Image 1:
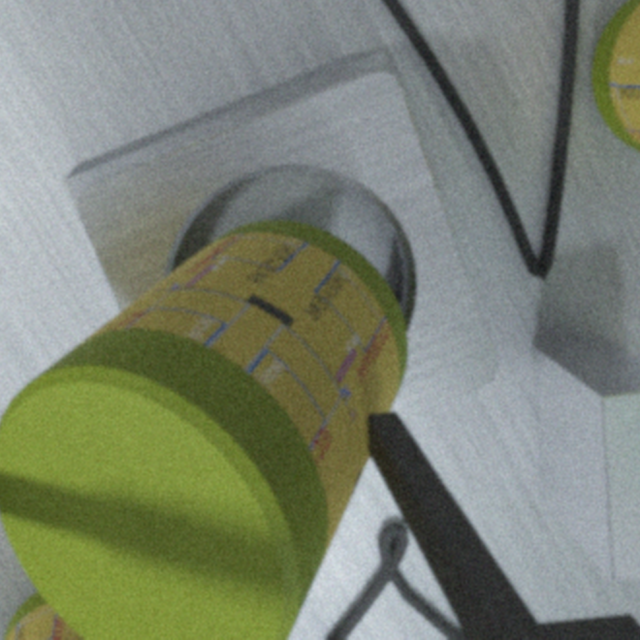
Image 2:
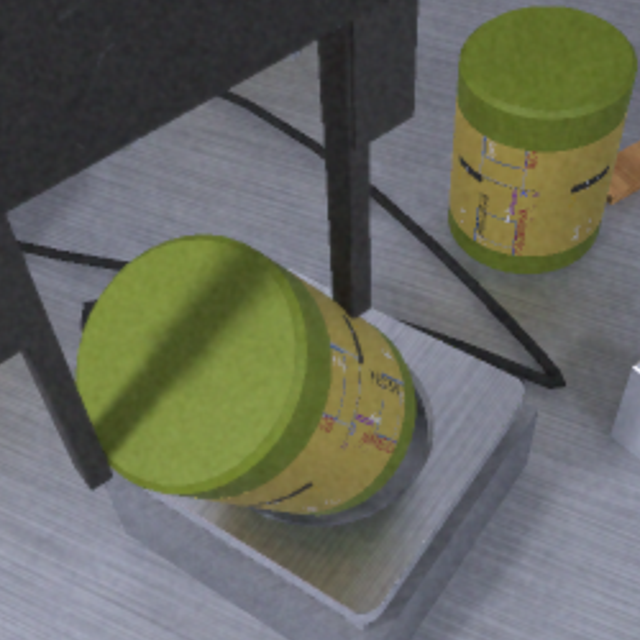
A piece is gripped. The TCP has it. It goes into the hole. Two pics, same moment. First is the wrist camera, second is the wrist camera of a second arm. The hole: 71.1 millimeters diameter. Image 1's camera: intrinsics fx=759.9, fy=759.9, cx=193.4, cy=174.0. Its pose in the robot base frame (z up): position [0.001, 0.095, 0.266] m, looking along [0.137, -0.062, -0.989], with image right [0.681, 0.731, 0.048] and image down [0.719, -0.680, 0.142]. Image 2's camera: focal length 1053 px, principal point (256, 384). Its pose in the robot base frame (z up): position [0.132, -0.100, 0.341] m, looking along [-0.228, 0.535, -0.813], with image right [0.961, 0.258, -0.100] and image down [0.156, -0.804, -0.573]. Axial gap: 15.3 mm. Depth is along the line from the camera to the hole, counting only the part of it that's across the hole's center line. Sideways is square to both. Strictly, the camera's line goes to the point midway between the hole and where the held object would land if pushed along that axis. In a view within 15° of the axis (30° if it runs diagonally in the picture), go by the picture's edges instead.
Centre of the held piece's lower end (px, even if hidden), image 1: (292, 327)
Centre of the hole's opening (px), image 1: (291, 291)
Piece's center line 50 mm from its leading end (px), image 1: (213, 425)
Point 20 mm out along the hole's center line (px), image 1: (304, 313)
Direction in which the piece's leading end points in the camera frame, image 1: [0.45, -0.25, 0.86]
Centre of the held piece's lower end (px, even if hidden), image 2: (319, 412)
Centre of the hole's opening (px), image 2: (317, 423)
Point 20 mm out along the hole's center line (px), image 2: (314, 388)
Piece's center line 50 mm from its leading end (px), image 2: (248, 386)
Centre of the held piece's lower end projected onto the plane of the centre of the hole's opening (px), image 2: (321, 439)
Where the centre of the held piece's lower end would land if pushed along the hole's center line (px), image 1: (282, 310)
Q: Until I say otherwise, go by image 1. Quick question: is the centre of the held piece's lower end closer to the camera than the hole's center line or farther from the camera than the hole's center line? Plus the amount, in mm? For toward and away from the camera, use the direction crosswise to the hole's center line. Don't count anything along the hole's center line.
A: Farther, 3.9 mm
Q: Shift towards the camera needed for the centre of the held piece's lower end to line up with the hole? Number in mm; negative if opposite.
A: 3.9
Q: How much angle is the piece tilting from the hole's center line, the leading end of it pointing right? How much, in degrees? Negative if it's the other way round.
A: 30
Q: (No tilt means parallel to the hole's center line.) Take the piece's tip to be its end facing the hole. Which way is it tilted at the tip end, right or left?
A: right
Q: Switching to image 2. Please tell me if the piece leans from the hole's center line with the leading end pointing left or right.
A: Right
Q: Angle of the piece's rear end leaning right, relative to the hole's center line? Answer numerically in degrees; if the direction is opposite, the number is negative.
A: -22
